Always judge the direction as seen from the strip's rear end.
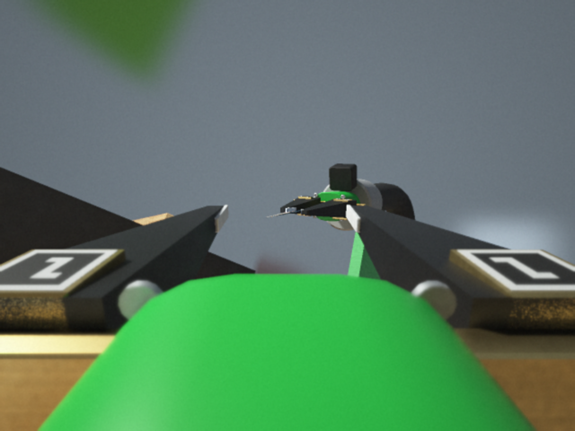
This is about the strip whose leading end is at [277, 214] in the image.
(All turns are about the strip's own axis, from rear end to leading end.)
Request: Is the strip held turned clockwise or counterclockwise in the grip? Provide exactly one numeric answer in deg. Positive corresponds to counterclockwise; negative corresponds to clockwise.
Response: -17
